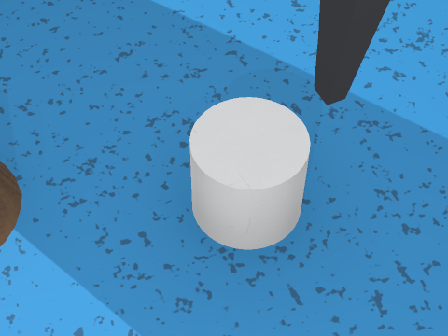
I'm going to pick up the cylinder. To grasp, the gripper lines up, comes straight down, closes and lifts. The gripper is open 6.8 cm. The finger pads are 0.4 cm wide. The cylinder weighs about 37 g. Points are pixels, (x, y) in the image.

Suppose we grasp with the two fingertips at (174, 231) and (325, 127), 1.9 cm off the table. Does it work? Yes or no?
Yes
